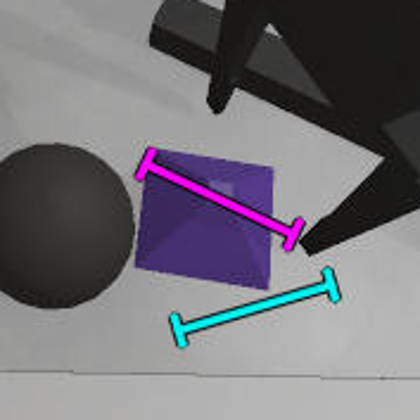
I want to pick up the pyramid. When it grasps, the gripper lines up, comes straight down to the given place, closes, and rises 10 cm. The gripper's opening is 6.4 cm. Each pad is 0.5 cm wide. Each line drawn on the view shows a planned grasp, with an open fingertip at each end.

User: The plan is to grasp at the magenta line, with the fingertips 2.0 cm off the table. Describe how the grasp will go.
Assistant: It slips out of the fingers as they lift.
